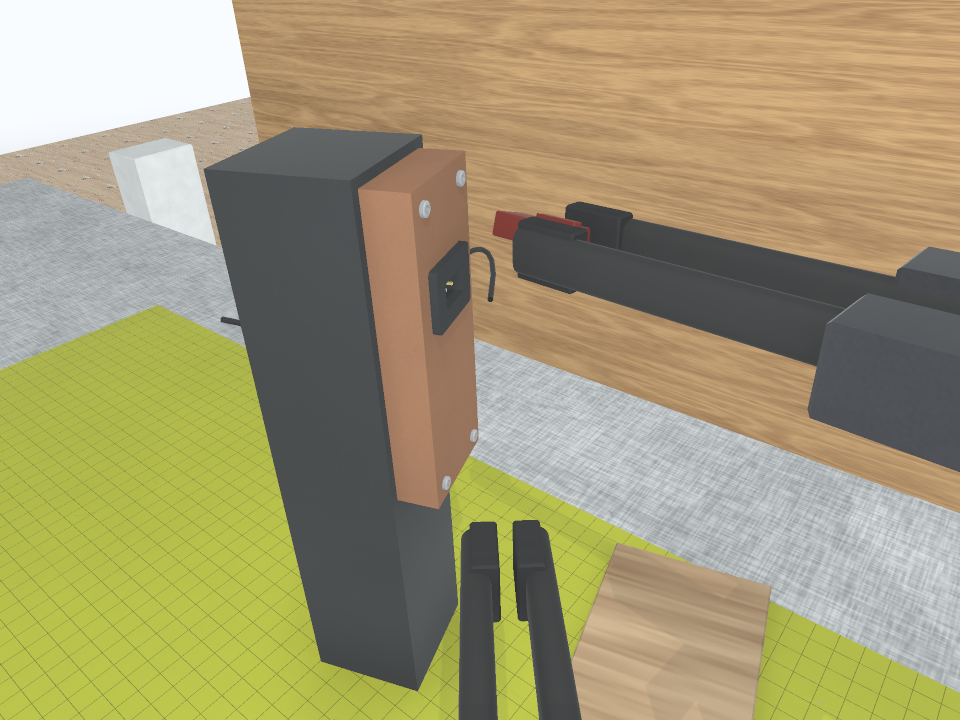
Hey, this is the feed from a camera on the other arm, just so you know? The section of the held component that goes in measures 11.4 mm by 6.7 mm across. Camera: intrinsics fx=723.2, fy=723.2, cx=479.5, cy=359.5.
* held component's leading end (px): (507, 223)
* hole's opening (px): (454, 287)
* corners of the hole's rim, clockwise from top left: (462, 265), (463, 290), (447, 310), (445, 284)
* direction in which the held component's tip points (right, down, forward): [-0.71, -0.31, 0.63]
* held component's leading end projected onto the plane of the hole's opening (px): (482, 221)

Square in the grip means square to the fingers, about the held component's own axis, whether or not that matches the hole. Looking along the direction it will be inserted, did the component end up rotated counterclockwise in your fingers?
No

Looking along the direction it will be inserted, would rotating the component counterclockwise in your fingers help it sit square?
Yes

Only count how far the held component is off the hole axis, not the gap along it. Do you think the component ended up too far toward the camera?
No

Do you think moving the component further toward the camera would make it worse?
No

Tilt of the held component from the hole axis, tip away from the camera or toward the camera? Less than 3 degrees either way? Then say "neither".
away

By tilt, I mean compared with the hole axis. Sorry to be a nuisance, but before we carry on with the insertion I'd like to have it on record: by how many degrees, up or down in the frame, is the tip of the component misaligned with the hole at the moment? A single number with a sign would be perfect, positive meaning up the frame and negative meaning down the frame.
+8.1°

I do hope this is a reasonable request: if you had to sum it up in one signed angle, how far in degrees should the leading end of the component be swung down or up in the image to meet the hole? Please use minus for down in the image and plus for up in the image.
-8.1°

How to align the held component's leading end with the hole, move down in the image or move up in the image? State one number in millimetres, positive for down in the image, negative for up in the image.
18.3

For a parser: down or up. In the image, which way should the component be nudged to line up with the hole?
down

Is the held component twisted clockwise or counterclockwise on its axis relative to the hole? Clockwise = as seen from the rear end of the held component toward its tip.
clockwise

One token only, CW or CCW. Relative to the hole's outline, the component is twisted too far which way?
CW

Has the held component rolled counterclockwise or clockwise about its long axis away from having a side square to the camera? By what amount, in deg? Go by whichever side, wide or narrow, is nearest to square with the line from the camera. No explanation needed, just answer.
counterclockwise, 6.9 degrees
